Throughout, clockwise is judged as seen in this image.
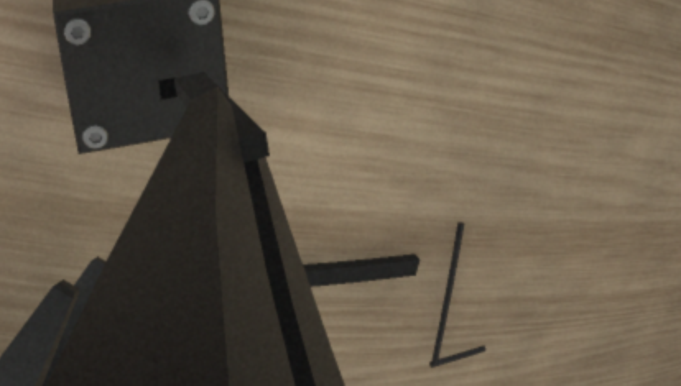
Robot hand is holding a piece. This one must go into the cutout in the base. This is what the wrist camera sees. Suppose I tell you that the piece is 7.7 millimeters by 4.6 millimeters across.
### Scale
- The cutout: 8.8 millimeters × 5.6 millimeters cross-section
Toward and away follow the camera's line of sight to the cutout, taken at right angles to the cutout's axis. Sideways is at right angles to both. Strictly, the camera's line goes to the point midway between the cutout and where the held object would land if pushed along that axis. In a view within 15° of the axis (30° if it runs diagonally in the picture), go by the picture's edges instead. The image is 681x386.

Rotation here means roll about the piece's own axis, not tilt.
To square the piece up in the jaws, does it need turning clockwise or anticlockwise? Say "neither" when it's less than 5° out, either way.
anticlockwise
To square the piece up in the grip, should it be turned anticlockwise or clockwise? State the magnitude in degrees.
24.2° anticlockwise
